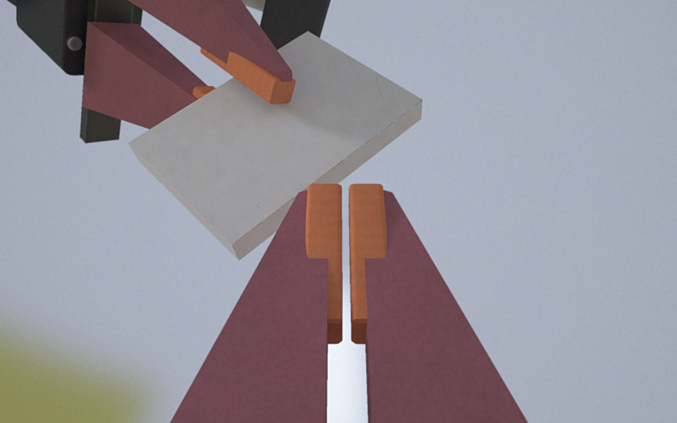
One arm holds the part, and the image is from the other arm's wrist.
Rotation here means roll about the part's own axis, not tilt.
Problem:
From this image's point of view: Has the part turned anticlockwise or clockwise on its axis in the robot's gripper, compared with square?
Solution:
Anticlockwise
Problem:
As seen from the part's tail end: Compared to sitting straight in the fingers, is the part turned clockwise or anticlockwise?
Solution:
Clockwise
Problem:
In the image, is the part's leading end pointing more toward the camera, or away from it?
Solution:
Toward
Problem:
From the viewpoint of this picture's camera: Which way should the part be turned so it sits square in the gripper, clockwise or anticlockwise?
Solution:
Clockwise
